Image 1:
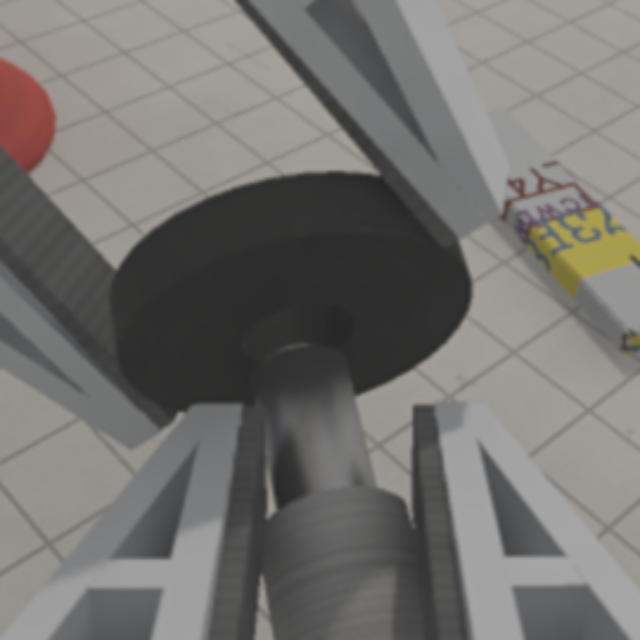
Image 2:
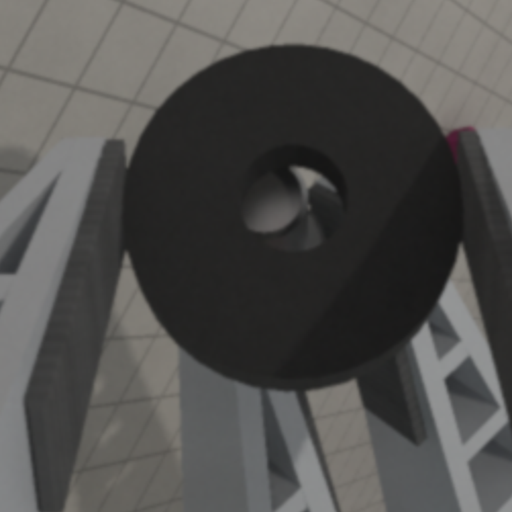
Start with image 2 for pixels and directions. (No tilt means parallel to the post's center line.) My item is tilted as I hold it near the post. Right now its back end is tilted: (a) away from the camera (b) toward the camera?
b
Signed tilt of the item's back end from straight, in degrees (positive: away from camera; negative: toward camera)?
-2°
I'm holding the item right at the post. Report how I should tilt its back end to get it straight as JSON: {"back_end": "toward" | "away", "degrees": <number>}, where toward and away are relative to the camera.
{"back_end": "away", "degrees": 2}
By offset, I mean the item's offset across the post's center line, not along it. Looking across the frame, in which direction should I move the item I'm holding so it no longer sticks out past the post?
To the left.
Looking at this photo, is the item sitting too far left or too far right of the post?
It's sitting too far right.
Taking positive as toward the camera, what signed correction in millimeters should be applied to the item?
-3 mm
